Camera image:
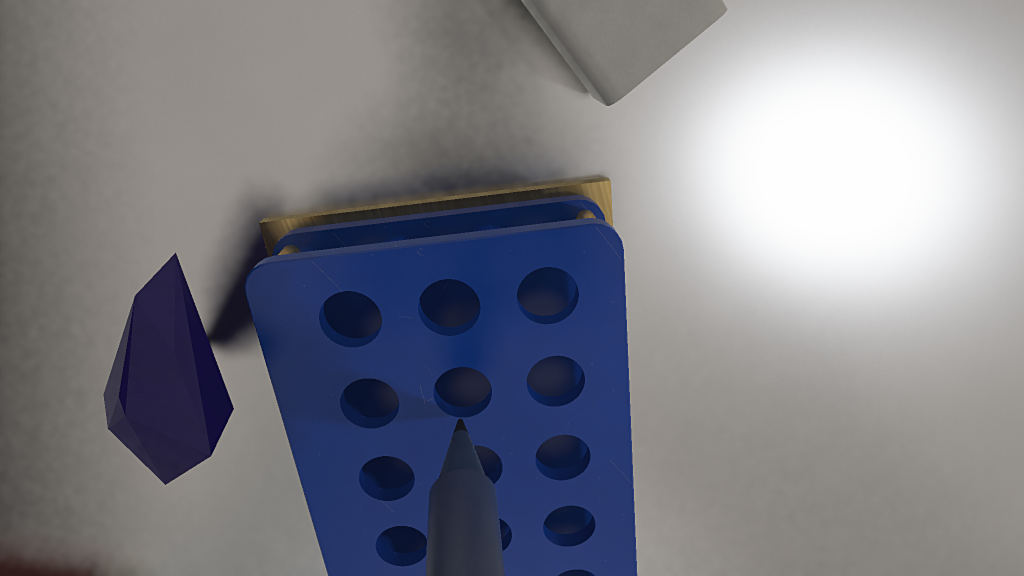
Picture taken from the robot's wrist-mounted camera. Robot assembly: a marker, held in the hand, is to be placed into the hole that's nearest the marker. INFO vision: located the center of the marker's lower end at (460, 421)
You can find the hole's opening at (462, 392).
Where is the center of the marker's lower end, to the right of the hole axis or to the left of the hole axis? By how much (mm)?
0.4 mm left
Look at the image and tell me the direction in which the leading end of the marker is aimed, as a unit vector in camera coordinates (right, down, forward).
[-0.09, -0.38, 0.92]
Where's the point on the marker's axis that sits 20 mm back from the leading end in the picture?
(461, 471)
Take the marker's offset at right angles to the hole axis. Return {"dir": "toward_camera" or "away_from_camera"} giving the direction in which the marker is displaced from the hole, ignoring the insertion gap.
{"dir": "away_from_camera"}
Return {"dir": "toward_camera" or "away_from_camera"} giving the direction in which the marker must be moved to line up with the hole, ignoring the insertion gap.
{"dir": "toward_camera"}
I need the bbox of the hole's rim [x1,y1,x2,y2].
[433, 367, 492, 417]
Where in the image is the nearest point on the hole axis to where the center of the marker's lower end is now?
(462, 398)
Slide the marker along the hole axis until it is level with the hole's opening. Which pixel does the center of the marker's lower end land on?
(460, 414)
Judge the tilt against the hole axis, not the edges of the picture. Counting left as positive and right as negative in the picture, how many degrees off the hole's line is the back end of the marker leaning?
-2°
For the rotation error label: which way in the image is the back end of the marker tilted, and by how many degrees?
Right, 2°
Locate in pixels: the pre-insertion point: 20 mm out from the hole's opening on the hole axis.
(461, 439)
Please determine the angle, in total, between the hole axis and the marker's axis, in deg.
2
